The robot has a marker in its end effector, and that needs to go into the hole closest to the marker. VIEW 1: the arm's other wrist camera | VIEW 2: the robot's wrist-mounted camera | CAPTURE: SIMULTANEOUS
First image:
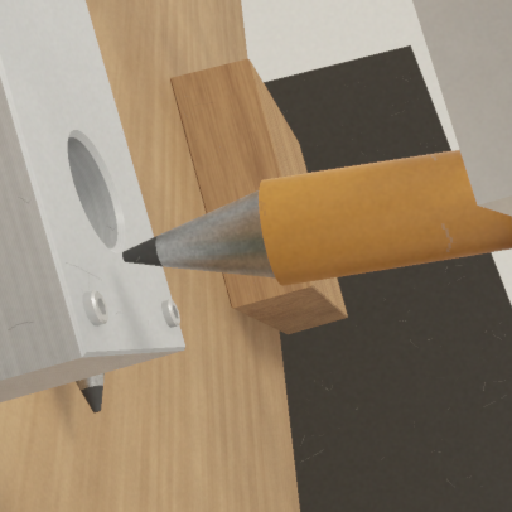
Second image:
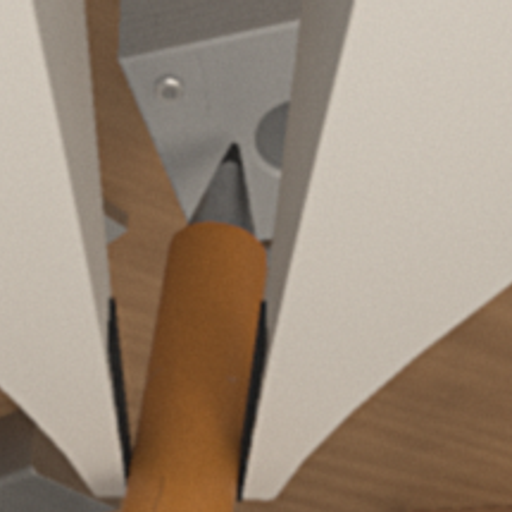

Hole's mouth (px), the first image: (98, 192)
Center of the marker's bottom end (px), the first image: (124, 256)
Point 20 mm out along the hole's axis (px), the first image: (248, 152)
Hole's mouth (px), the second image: (305, 141)
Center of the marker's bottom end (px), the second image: (234, 146)
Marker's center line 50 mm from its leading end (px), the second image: (186, 457)
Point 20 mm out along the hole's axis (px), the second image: (309, 258)
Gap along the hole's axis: 2.0 mm
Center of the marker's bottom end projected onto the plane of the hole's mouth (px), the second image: (234, 134)
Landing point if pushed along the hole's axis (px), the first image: (108, 261)

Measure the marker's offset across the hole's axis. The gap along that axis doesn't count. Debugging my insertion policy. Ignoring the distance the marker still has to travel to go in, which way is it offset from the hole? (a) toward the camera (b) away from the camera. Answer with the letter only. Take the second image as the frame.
a

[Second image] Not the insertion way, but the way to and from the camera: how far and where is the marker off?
2.1 mm too close to the camera

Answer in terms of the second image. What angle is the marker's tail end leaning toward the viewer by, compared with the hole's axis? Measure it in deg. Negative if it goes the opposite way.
1.4

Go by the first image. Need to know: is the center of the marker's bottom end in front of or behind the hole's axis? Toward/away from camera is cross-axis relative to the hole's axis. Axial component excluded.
In front

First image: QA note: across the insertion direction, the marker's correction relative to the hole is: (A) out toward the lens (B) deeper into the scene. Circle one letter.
B
